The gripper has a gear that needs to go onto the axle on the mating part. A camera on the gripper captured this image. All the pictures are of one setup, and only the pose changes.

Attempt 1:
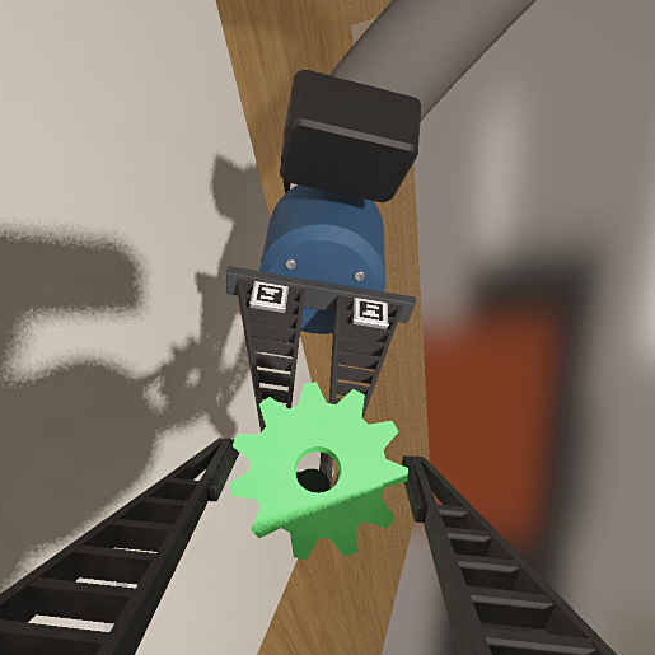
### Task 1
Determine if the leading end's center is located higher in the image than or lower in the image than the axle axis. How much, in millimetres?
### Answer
3.6 mm higher

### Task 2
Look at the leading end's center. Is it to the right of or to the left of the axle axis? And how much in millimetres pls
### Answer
0.4 mm right

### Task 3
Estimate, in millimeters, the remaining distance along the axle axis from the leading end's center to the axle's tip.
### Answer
Unclear from nearly end-on: probably 0 to 15 mm. A side view would help.

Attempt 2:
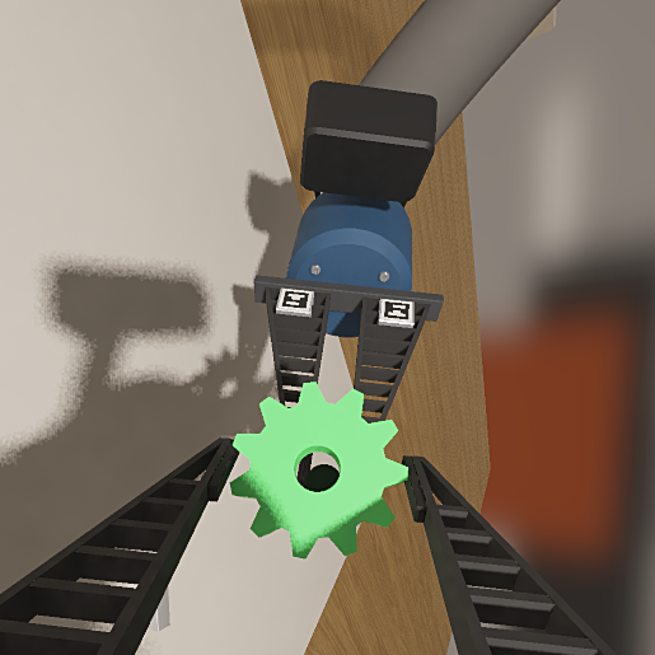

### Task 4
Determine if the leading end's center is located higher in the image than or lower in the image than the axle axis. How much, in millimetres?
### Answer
1.8 mm higher

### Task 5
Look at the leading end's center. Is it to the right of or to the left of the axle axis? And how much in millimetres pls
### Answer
1.9 mm left

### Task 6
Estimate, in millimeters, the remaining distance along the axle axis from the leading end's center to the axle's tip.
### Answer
Unclear from nearly end-on: probably 1 to 16 mm. A side view would help.

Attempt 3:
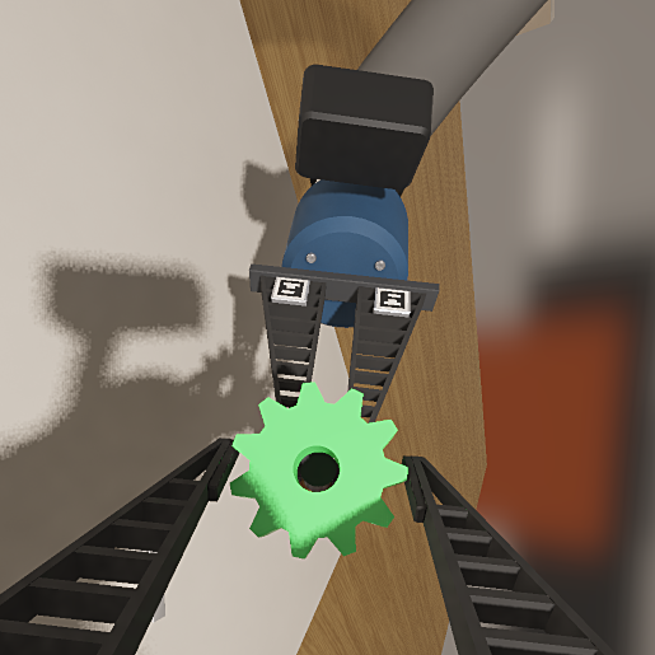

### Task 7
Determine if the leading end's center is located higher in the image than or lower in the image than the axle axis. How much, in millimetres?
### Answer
2.4 mm lower

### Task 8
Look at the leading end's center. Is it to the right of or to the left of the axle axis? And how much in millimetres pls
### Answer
0.1 mm left

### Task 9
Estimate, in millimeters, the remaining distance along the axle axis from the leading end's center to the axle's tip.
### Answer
Unclear from nearly end-on: probably 0 to 15 mm. A side view would help.
